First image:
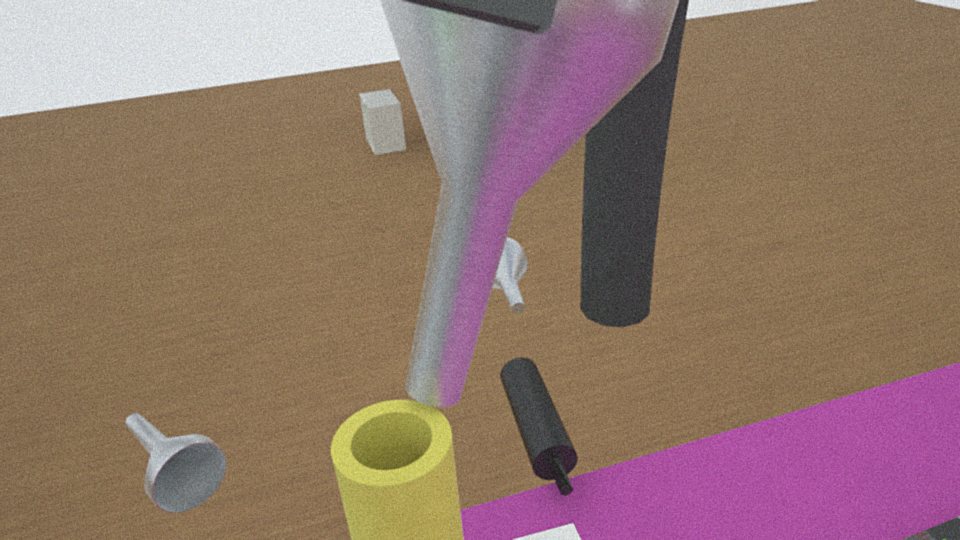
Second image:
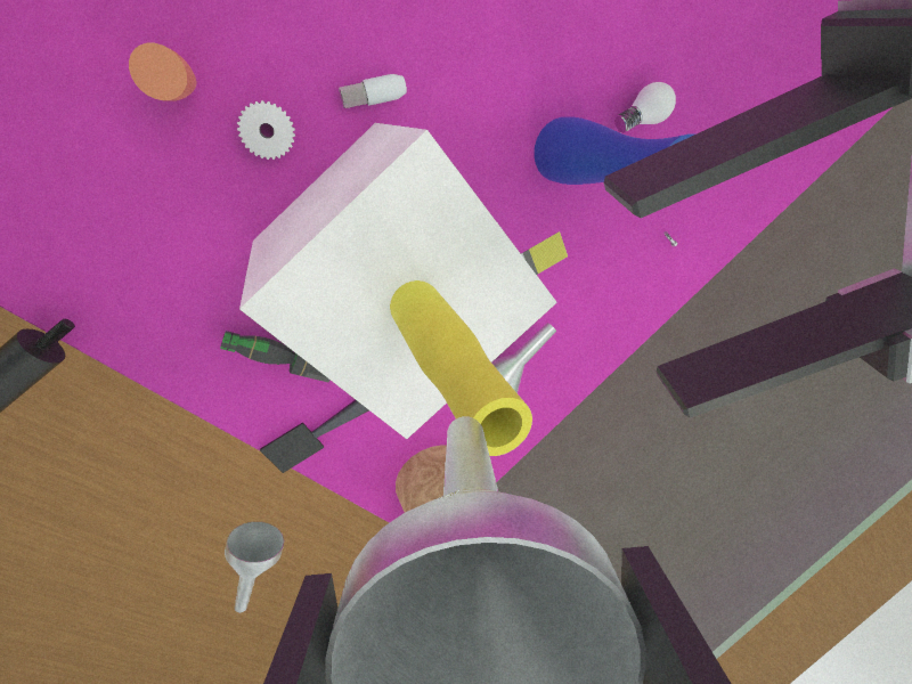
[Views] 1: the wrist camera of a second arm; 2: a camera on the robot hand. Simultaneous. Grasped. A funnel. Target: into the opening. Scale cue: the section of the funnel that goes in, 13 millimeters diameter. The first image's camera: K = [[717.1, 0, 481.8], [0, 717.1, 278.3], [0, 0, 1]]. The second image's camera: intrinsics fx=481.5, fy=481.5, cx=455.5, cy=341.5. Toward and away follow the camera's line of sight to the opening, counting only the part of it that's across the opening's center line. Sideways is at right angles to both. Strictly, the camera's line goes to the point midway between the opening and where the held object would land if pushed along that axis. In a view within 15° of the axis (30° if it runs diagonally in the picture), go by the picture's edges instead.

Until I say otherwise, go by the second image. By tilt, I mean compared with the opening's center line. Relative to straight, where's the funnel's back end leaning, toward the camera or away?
It's leaning toward the camera.

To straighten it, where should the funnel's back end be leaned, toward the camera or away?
It should be leaned away from the camera.

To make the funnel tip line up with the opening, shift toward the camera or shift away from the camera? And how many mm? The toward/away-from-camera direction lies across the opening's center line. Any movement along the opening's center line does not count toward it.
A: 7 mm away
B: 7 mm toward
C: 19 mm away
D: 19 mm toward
A

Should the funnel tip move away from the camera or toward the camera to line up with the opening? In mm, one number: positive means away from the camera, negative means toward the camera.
+7
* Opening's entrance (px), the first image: [391, 439]
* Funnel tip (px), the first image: [432, 391]
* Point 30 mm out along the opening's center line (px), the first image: [366, 294]
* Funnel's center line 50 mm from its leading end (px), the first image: [496, 122]
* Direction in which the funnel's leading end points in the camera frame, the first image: [-0.23, 0.92, 0.33]
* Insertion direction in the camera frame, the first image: [0.06, 0.85, 0.52]
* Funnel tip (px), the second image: [465, 433]
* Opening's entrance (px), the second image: [500, 427]
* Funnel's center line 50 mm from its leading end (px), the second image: [475, 550]
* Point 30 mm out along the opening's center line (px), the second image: [548, 496]
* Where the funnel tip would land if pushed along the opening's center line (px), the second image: [463, 429]
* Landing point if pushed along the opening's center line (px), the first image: [433, 399]

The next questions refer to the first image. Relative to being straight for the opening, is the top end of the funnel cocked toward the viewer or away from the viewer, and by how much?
Away from the viewer, 8°

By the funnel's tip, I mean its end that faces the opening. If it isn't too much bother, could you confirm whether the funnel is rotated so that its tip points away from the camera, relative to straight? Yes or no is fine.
No
